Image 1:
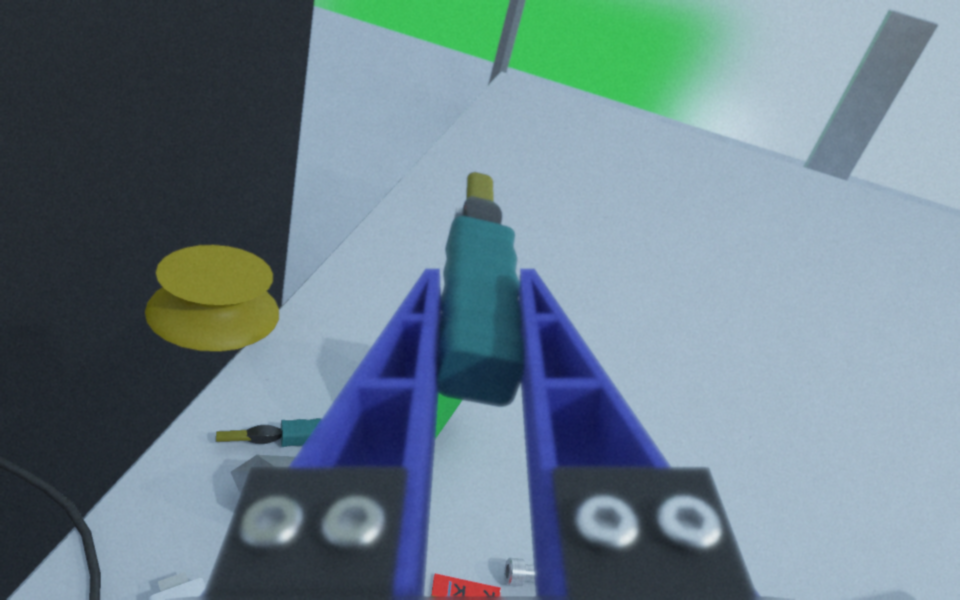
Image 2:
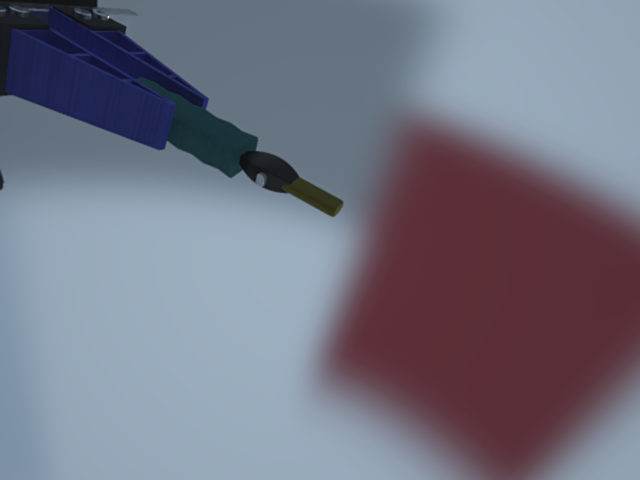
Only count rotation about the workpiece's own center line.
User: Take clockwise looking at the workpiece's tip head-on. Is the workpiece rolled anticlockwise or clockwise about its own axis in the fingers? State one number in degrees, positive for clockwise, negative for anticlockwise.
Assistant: -14
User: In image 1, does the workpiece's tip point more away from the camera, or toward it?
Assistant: Away
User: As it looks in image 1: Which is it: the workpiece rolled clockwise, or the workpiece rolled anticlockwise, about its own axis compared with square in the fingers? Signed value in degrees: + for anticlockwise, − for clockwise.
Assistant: -14
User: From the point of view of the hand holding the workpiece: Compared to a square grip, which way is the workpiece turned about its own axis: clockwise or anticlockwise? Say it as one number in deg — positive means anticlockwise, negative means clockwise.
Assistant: -14
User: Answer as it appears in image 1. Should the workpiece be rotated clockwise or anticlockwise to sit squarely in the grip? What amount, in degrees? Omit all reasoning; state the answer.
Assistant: Anticlockwise, 14°
